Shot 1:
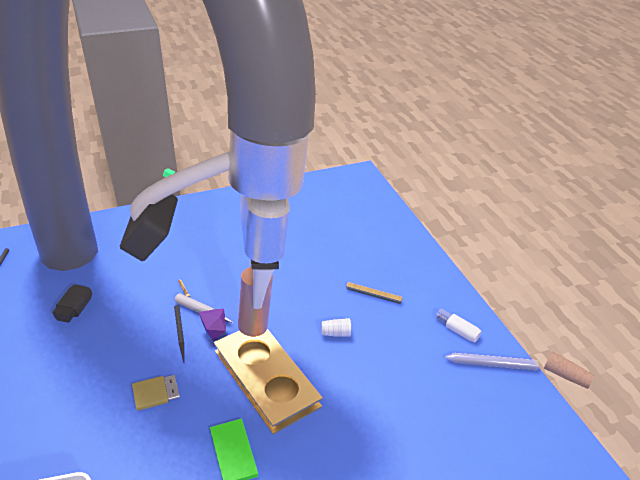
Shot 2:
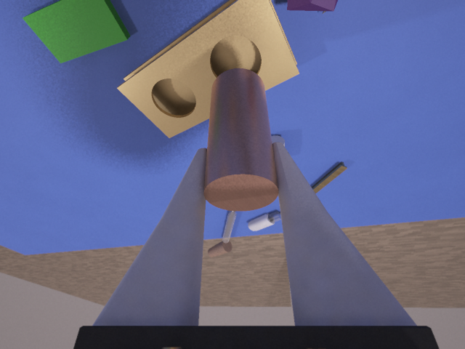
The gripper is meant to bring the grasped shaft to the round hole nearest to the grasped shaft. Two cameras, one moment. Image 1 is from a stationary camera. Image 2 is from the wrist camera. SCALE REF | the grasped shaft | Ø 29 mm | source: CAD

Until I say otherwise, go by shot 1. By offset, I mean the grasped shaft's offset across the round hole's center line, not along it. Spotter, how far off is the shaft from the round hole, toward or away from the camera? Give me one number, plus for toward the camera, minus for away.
-3.2 mm
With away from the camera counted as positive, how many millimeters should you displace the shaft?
-3.2 mm
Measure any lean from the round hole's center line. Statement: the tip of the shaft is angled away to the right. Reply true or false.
false
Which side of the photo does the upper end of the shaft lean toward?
The right.
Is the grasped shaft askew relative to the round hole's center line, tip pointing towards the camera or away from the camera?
Towards
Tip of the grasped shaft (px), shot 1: (252,326)
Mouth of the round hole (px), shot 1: (253,351)
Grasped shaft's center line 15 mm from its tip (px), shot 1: (253,314)
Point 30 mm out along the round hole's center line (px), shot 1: (252,331)
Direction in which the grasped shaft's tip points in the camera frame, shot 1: [-0.13, 0.80, 0.59]
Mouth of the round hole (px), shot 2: (235,63)
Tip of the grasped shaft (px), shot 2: (238,93)
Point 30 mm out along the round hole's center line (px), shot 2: (232,88)
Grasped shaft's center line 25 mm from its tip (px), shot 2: (239,125)
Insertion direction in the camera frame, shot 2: [0.07, -0.76, 0.64]
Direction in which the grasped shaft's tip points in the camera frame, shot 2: [0.00, -0.82, 0.57]
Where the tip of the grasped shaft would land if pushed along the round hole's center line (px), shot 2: (240,63)
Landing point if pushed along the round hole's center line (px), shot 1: (253,349)
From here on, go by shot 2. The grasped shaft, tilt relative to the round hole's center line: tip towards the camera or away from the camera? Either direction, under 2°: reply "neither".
Towards
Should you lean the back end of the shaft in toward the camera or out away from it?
toward
